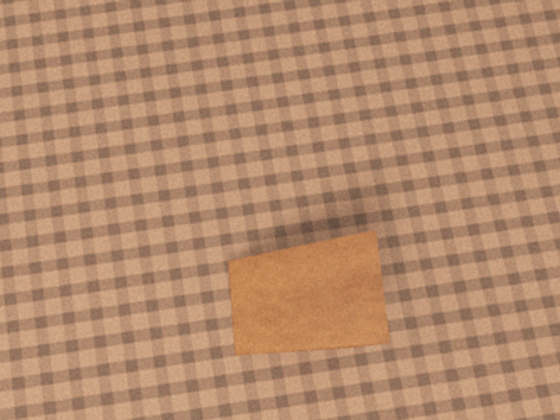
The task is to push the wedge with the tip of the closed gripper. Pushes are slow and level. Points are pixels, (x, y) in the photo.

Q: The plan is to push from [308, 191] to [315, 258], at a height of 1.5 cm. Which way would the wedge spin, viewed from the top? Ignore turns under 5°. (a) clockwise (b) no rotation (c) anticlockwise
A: b
